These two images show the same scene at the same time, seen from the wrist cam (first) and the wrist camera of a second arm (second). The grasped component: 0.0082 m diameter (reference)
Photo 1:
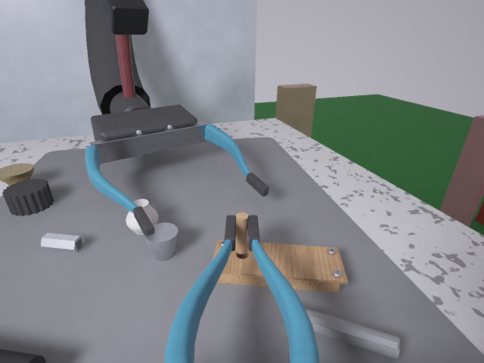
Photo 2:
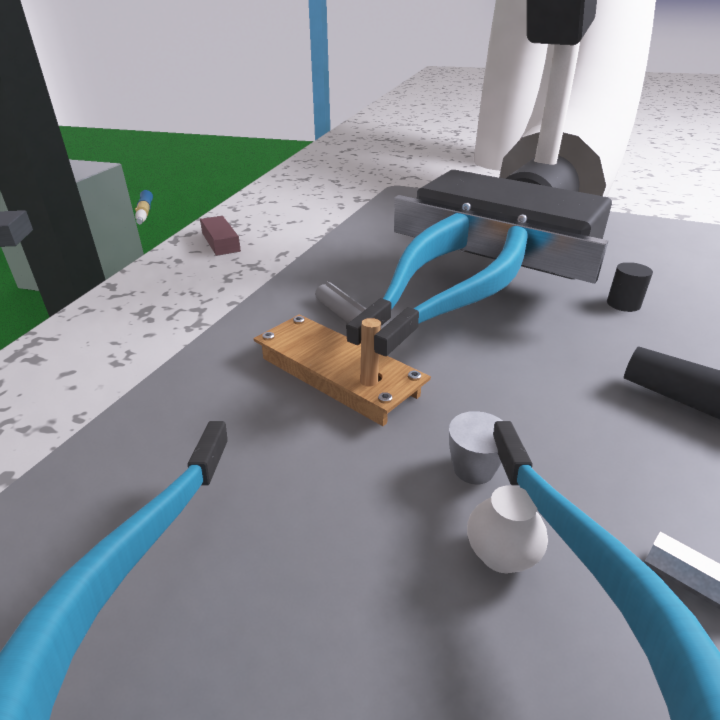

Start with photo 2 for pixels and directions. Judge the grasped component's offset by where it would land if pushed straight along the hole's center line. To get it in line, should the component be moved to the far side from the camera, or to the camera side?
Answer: To the far side from the camera, 4.0 mm.

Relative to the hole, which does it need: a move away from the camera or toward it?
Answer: away

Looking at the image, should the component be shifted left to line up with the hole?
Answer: No

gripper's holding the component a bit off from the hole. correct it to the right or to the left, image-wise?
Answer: to the right

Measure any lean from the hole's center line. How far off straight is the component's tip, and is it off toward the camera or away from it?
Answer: 3°, toward the camera
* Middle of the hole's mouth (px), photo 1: [242, 254]
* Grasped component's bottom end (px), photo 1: [241, 250]
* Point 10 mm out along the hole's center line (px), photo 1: [242, 243]
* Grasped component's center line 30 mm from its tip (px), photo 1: [242, 216]
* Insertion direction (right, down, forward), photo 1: [-0.01, 0.89, 0.45]
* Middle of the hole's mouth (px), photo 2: [373, 376]
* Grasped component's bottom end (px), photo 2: [368, 381]
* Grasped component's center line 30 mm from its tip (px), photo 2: [371, 323]
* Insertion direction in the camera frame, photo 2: [0.00, 0.82, 0.57]
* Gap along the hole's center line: 0.4 mm
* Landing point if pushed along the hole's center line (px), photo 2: [368, 381]
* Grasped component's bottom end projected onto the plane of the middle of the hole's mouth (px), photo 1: [241, 250]
